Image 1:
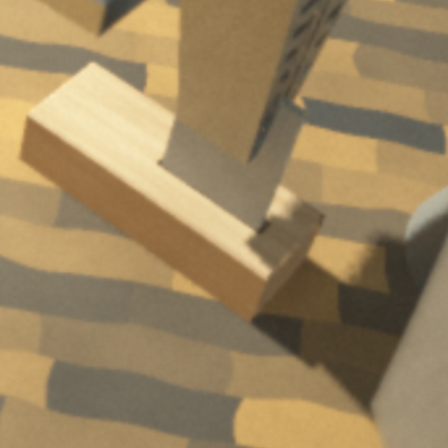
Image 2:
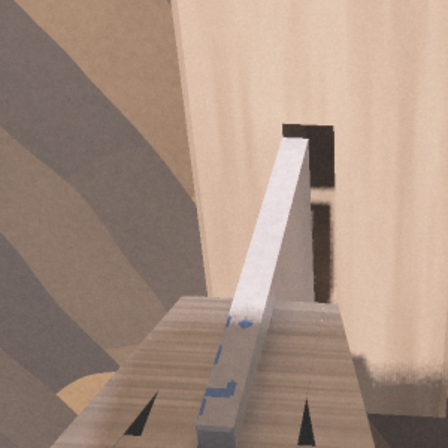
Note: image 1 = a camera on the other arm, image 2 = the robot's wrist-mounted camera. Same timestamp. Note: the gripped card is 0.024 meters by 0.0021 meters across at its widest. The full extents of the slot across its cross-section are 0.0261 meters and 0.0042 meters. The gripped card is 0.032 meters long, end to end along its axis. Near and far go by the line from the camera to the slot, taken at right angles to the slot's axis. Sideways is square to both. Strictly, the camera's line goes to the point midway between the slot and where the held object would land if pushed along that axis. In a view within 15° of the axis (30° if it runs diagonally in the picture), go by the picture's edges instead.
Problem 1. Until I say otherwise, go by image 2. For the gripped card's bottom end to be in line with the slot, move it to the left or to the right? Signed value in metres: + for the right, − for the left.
+0.001

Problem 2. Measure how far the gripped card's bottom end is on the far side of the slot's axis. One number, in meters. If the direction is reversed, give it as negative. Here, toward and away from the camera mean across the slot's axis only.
0.000

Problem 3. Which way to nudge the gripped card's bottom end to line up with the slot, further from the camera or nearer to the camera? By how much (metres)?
0.000 m

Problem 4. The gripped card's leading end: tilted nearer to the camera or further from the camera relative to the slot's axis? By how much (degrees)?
0 deg
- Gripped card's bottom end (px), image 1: [211, 195]
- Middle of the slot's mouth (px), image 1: [213, 193]
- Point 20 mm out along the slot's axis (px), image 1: [237, 122]
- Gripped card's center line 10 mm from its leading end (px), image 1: [222, 161]
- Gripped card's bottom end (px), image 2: [301, 256]
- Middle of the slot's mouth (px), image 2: [312, 255]
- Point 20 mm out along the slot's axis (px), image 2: [278, 420]
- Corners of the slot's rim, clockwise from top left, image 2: [281, 123], [334, 125], [338, 365], [295, 362]
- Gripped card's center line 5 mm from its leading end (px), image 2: [293, 291]
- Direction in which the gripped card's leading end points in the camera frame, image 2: [0.06, -0.61, 0.79]
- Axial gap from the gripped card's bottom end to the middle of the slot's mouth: 0.000 m
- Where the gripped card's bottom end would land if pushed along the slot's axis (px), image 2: [301, 255]
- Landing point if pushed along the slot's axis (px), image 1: [210, 196]
